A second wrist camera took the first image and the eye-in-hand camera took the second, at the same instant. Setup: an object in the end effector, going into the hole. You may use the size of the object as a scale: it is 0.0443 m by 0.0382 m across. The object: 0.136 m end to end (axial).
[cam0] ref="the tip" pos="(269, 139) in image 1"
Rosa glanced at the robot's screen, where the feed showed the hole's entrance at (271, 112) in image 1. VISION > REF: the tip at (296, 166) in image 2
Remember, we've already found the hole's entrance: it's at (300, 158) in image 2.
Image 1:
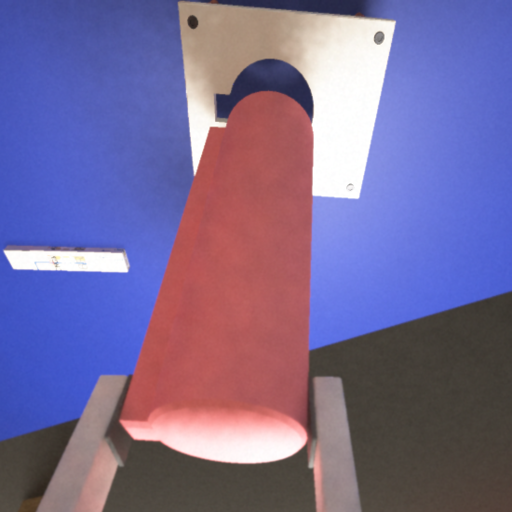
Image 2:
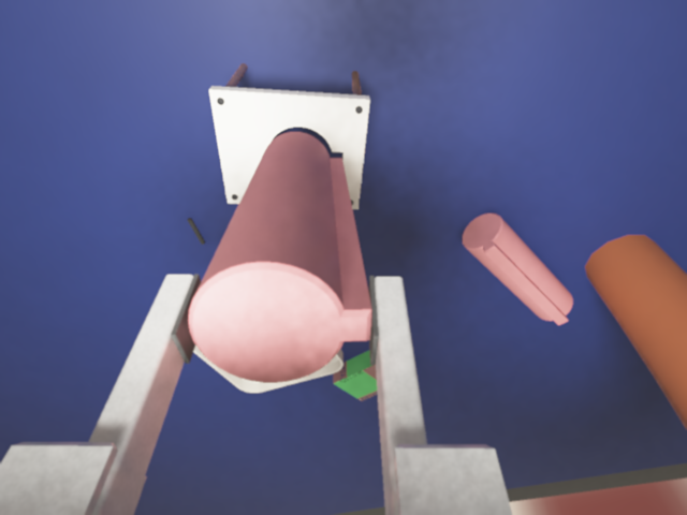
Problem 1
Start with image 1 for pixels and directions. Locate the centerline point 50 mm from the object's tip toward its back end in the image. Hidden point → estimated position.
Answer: (259, 212)

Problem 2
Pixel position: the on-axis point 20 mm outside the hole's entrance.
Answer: (269, 125)

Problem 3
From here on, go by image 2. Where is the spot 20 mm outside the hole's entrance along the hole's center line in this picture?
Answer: (297, 174)

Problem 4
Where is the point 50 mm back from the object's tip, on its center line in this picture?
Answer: (291, 200)

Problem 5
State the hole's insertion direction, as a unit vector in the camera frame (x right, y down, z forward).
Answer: [-0.01, -0.66, 0.75]

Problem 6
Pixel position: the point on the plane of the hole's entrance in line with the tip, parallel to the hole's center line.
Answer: (299, 150)

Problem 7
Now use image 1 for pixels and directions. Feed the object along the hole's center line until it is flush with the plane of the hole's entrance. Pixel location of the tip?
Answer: (271, 124)

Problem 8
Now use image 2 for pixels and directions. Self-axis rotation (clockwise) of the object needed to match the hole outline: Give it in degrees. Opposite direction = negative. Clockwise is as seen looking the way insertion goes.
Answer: 3

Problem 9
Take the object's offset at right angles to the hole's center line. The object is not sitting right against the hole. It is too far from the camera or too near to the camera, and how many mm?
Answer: Too near to the camera, by 5.0 mm.

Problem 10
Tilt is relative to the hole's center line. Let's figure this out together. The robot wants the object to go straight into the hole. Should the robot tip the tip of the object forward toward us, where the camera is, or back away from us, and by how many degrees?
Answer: Forward toward us, 11 degrees.

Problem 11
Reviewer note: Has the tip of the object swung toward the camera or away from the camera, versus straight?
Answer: The tip has swung 11° away from the camera.
